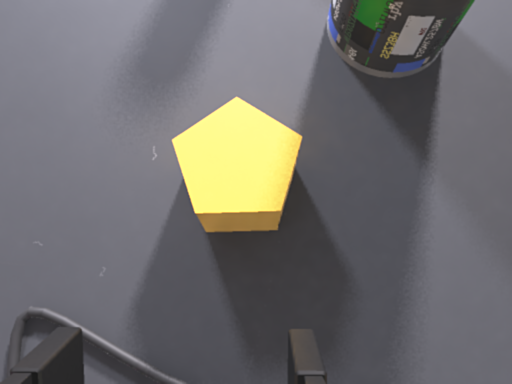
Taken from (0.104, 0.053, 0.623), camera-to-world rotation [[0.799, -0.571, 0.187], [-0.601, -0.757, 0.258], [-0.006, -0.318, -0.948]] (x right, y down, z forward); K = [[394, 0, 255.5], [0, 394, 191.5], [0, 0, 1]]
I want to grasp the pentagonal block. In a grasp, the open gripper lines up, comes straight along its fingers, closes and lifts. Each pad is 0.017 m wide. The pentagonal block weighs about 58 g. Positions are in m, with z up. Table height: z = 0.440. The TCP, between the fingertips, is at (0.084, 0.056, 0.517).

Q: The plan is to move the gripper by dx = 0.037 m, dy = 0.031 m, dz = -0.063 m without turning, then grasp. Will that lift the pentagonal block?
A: Yes

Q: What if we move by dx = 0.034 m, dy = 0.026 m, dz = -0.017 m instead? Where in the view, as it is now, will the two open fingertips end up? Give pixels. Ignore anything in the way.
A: (162, 219) and (318, 220)

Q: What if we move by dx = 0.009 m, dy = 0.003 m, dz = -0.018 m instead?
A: (132, 330) and (301, 332)

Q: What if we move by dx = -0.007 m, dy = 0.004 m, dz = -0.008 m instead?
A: (66, 365) and (255, 367)

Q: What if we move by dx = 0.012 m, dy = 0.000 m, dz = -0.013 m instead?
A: (142, 331) and (318, 333)

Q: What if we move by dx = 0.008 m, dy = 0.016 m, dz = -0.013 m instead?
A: (101, 294) and (272, 295)

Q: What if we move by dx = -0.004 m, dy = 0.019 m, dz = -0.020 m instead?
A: (69, 314) and (233, 316)
